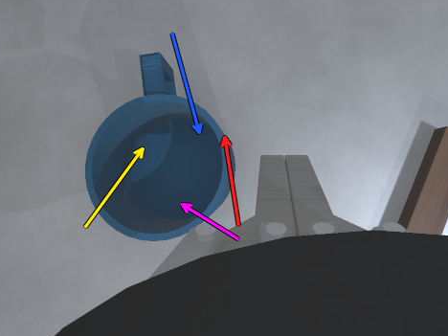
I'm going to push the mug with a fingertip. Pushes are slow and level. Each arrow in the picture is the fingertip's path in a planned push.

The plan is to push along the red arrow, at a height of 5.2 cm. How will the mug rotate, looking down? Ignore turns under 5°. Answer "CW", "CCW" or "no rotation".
CCW
